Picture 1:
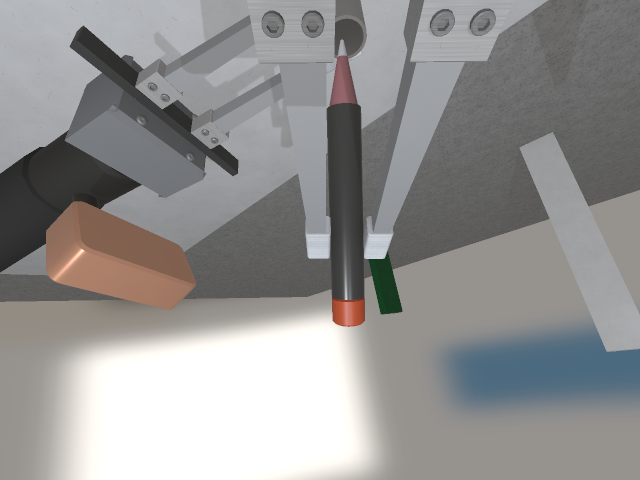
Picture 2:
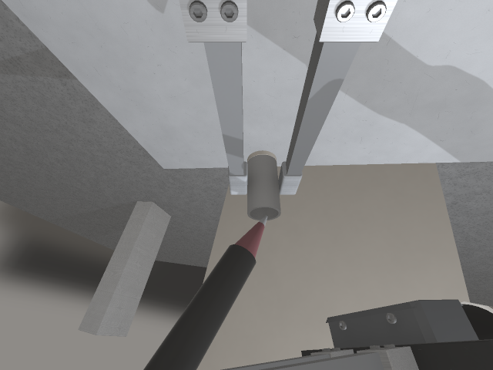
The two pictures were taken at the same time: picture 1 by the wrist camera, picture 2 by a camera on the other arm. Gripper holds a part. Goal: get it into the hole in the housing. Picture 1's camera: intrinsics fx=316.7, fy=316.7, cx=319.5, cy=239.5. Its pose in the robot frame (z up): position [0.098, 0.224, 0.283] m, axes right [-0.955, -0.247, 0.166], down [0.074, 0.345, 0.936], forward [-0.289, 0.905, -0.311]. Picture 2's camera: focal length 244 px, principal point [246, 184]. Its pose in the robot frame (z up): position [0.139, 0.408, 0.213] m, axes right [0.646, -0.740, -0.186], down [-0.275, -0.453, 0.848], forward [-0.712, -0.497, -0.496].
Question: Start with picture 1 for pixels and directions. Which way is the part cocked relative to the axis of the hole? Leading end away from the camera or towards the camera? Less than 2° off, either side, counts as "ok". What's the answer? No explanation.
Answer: towards

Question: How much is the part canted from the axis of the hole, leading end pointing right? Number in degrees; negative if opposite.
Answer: 7
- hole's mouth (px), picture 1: [344, 38]
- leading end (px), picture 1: [342, 40]
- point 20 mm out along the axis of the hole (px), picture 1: [348, 66]
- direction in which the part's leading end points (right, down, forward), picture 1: [-0.03, -1.00, -0.09]
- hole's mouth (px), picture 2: [264, 213]
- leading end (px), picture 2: [266, 216]
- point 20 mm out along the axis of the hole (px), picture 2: [265, 246]
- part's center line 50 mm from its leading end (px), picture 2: [220, 290]
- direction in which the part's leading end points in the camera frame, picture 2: [0.47, -0.58, 0.67]
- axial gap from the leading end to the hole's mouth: 2.2 mm
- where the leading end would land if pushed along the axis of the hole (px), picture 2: [266, 213]
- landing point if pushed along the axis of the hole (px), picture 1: [341, 37]

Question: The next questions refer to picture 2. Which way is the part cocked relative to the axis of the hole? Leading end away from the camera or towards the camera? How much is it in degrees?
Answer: away, 19°

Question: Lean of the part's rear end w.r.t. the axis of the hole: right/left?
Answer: left
